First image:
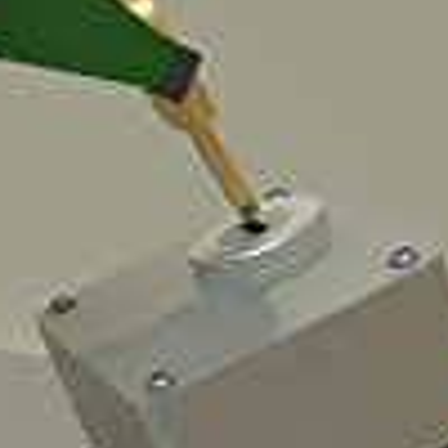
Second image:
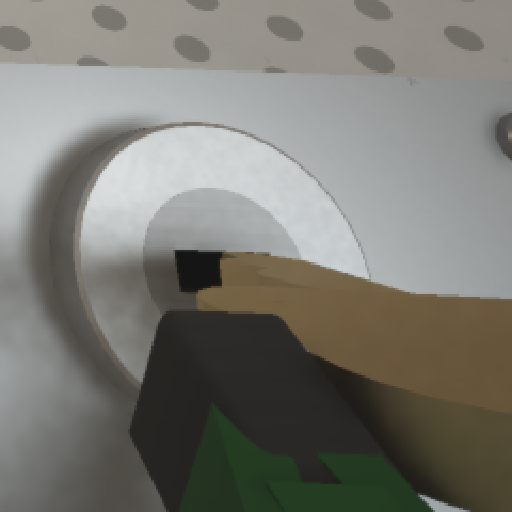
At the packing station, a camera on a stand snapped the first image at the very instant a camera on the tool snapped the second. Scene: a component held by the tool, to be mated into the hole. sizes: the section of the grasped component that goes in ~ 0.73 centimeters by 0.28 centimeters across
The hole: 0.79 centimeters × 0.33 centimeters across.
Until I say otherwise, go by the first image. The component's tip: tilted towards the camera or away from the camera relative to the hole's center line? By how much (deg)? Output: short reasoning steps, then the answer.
If it were straight, the component would be seen about 73° from end-on
It's seen about 77° from end-on
Its back end leans 77 - 73 = 4° away from the camera, so its tip points towards the camera
So: 4° towards
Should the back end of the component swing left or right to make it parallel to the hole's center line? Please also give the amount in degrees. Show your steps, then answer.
Tip at (251, 216)
20 mm back along its center line: (189, 116)
If it were straight, that would be at (207, 109)
The difference has a component of 19.4 px left
At about 6.07 px/mm, that's 19.4 / 6.07 = 3.2 mm
Its back end leans asin(3.2 / 20) = 9° that way, so its tip points right
So: 9° right
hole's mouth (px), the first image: (254, 227)
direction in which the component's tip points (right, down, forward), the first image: [0.53, 0.82, 0.22]
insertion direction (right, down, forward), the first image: [0.38, 0.87, 0.30]
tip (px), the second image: (237, 270)
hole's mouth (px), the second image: (224, 272)
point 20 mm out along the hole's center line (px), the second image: (406, 285)
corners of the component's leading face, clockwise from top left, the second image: (221, 251), (250, 252), (254, 289), (225, 287)
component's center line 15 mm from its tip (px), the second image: (351, 312)
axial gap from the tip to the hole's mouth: 2.0 mm
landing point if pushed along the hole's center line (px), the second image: (223, 269)
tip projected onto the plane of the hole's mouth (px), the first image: (255, 226)
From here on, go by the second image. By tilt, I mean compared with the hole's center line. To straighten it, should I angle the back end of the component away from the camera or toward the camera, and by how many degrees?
Away from the camera, 6 degrees
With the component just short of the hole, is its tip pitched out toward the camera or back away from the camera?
Back away from the camera
